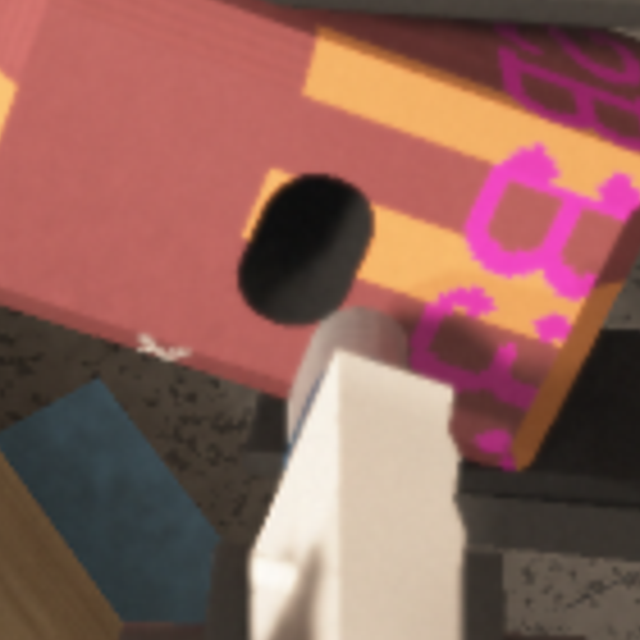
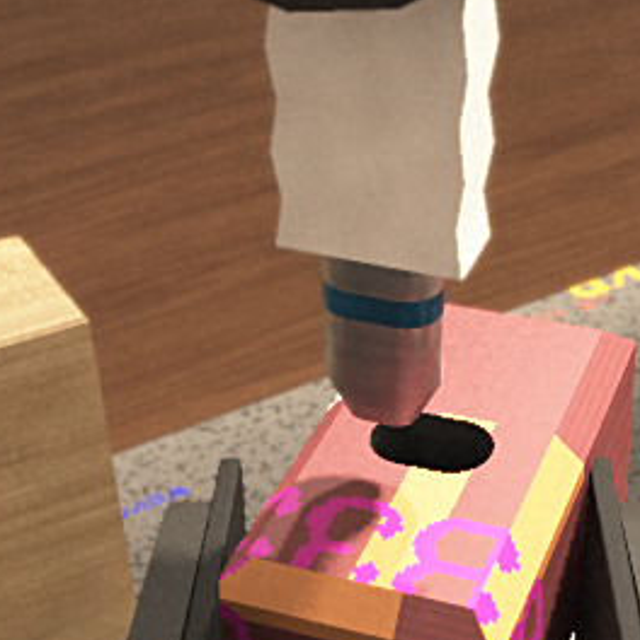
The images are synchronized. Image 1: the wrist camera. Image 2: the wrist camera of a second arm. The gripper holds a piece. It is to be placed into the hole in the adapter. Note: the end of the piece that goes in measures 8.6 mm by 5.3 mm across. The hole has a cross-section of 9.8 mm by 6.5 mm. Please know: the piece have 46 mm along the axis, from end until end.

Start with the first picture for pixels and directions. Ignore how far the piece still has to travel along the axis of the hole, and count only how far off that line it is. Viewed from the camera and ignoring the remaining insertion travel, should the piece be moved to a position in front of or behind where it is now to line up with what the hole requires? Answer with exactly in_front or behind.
in_front
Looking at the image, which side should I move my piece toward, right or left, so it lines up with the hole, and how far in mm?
Left, 2.1 mm
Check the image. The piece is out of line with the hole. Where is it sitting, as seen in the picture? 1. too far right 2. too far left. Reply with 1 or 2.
1
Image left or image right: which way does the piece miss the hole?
Image right
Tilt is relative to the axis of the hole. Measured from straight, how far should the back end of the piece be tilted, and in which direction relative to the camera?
3°, away from the camera
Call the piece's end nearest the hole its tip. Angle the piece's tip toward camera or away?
toward
